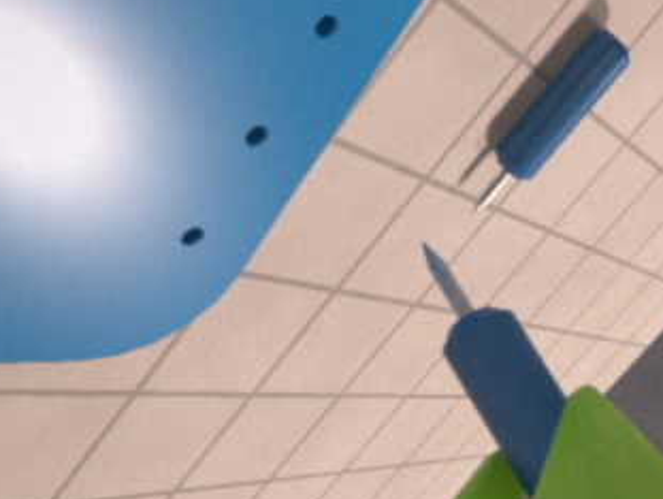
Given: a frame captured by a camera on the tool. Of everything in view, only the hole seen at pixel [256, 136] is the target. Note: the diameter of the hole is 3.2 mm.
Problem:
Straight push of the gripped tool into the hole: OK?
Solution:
No. Swing the gripped tool's rear end 11° to the right and 5° toward the viewer, pivoting on its leading end. Shift the gripped tool 7.1 mm to the left and 3.2 mm away from the viewer. Then push it straight in.
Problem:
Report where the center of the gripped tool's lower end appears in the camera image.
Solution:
(422, 242)
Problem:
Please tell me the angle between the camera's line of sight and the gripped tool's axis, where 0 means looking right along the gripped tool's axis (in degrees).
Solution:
66°
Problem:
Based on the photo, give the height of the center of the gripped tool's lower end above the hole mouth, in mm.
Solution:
32.4 mm
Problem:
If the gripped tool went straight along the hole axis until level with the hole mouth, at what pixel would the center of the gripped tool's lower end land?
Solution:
(283, 93)
